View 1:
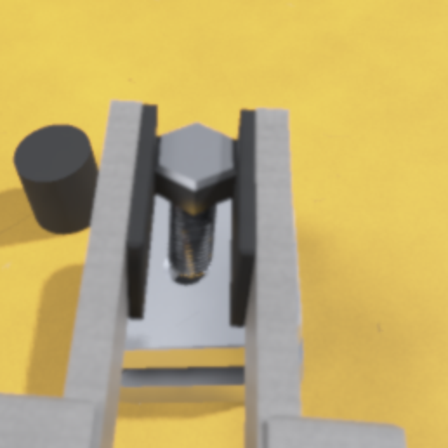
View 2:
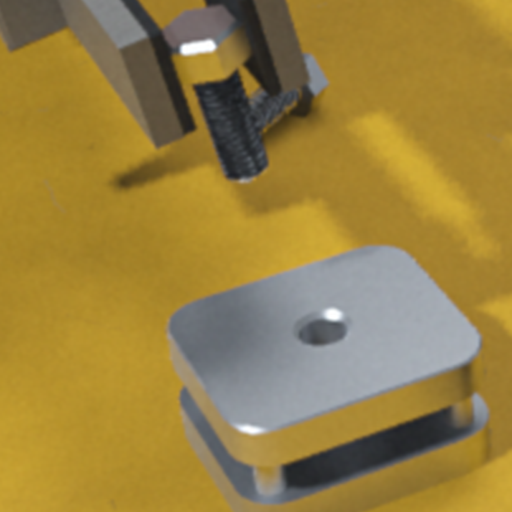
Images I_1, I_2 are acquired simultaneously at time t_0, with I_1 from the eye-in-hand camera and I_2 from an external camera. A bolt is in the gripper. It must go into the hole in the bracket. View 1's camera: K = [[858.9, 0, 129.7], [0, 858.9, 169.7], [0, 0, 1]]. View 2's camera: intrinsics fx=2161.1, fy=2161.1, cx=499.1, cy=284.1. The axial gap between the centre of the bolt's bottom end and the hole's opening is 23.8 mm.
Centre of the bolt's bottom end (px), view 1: (189, 259)
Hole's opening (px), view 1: (186, 266)
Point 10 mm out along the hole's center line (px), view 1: (180, 237)
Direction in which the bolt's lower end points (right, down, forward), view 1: [0.02, 0.67, 0.74]
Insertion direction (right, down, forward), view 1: [0.17, 0.67, 0.72]
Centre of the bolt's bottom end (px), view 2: (246, 169)
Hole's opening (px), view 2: (322, 327)
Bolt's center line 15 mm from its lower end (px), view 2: (221, 94)
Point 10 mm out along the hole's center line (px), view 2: (316, 277)
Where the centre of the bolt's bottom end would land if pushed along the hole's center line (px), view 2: (265, 289)
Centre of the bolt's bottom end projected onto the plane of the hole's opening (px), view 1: (204, 331)
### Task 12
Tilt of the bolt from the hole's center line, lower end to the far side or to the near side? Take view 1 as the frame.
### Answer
Far side
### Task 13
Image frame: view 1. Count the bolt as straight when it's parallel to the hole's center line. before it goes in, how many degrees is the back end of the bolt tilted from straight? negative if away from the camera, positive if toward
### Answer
+2°
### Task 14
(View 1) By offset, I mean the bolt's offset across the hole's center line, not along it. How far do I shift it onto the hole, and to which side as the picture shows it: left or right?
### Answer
0.8 mm to the left
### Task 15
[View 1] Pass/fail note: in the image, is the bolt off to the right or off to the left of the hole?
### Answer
Off to the right
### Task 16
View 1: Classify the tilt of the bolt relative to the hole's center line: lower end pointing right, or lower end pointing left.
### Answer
Left
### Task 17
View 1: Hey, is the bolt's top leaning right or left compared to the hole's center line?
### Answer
Right
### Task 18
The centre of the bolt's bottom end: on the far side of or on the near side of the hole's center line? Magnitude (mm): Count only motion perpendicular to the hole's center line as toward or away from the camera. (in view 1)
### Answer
16.4 mm to the near side
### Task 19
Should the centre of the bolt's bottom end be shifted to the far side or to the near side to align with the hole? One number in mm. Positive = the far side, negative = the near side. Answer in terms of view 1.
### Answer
16.4
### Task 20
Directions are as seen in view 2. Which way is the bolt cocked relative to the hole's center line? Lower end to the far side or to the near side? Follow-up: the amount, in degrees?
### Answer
2 degrees to the far side
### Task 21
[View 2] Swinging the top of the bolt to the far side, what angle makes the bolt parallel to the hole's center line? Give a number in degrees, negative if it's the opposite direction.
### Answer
2
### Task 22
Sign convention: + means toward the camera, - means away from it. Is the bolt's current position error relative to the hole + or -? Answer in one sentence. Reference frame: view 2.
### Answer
The error is -.
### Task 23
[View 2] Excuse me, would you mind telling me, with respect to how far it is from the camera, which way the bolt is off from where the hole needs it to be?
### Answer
Too far from the camera
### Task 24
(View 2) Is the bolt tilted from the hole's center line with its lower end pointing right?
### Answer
Yes
